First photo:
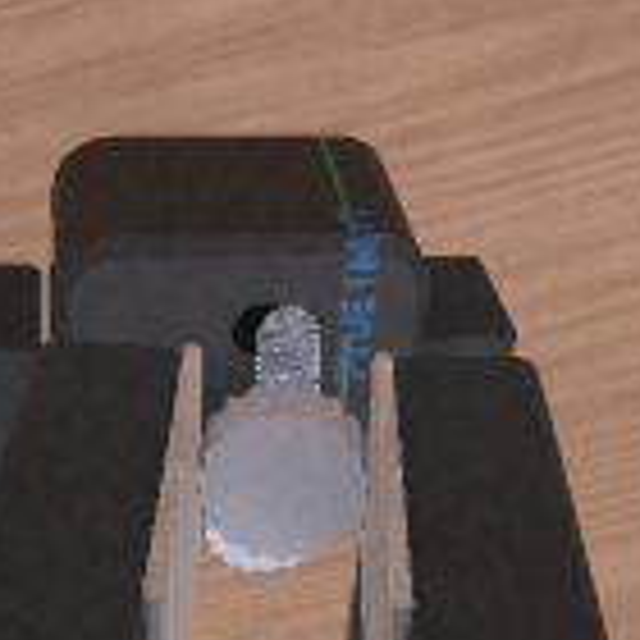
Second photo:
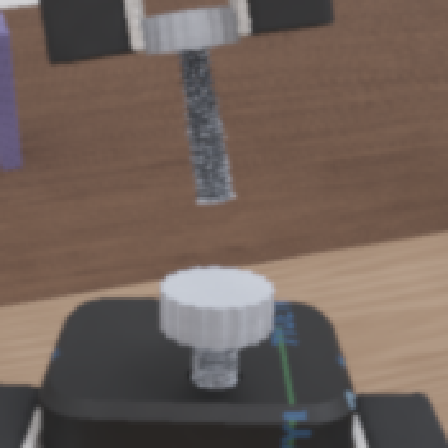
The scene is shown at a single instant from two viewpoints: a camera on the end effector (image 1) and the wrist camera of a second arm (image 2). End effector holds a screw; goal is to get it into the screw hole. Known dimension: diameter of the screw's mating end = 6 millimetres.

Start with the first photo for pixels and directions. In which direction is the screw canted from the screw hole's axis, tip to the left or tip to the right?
Right
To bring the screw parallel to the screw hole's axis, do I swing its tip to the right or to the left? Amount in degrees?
Left, 7°
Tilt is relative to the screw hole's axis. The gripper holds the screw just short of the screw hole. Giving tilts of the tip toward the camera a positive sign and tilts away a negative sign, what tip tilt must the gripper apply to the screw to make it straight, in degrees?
+9°
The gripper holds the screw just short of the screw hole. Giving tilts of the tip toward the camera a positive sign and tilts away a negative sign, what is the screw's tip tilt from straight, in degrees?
-9°
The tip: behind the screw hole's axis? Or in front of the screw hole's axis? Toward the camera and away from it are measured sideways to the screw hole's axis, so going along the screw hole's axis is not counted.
In front
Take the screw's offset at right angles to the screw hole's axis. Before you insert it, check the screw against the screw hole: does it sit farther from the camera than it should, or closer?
Closer
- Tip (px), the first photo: [289, 333]
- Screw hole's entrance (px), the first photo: [263, 330]
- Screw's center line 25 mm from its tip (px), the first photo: [283, 465]
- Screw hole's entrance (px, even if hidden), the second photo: [213, 322]
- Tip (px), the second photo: [215, 200]
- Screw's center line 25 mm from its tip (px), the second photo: [191, 38]
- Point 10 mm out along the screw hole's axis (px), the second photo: [215, 259]
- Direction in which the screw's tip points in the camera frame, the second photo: [0.15, 0.97, 0.21]
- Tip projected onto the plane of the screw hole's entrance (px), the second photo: [212, 297]
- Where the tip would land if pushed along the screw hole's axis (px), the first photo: [267, 250]
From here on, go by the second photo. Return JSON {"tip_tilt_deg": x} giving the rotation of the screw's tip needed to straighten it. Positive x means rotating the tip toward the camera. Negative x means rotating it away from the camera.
{"tip_tilt_deg": -6}
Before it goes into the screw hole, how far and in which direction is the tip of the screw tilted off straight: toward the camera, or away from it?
6° toward the camera
